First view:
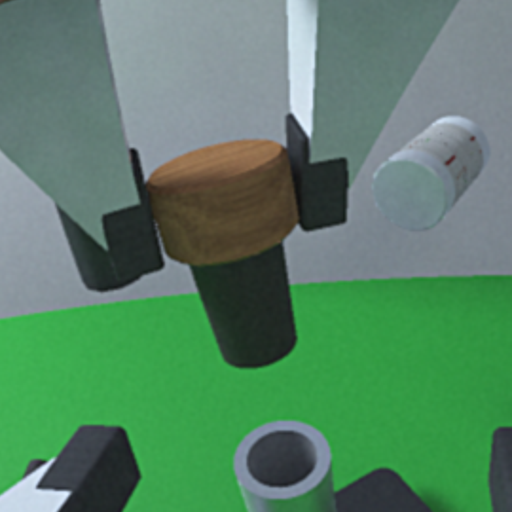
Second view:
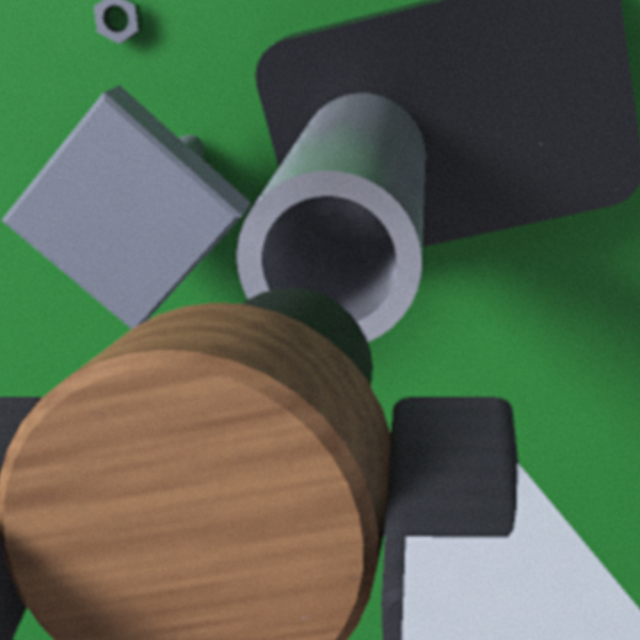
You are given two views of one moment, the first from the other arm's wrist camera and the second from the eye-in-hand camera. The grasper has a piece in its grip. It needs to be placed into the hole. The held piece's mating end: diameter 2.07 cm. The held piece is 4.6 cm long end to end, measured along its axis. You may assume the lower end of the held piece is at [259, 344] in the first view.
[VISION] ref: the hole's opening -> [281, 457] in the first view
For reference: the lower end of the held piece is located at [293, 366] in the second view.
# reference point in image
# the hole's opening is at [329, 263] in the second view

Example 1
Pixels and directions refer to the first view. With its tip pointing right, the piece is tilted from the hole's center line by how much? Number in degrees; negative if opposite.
+3.6

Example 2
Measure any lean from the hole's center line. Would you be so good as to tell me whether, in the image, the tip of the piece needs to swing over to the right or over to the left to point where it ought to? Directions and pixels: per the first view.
It needs to swing 3.6° over to the left.

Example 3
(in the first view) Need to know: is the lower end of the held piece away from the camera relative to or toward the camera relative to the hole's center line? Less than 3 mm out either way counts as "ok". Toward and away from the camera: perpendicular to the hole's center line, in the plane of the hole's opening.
ok

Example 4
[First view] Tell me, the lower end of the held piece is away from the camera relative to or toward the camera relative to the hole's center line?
Away

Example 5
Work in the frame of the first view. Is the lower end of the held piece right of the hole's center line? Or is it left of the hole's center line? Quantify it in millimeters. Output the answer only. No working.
Left, 0.1 mm

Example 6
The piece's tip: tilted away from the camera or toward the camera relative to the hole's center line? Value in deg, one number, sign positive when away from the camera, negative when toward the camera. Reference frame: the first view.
-5.9
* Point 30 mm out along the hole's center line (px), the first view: [267, 386]
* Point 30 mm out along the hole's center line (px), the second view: [306, 331]
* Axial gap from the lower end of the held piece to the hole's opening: 43.6 mm
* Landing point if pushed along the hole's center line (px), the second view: [328, 257]
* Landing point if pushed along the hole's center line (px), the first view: [280, 455]

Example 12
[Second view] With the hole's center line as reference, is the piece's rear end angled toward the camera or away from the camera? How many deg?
Toward, 5.1°

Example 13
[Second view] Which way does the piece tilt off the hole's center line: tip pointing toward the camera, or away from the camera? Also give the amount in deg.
Away, 5.1°
